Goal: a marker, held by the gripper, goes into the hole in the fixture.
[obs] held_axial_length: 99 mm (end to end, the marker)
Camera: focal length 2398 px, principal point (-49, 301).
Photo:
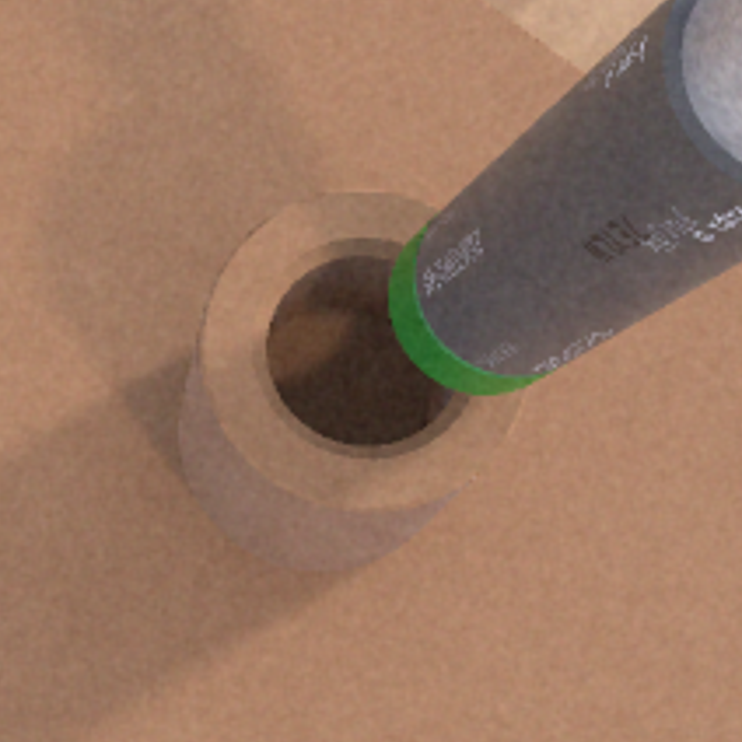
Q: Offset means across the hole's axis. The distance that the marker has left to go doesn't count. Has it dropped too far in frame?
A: No
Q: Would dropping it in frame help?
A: Yes
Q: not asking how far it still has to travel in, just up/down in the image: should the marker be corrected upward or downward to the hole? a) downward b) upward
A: a
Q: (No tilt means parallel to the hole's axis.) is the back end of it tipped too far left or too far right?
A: right
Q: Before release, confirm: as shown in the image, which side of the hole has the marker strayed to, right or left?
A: Right
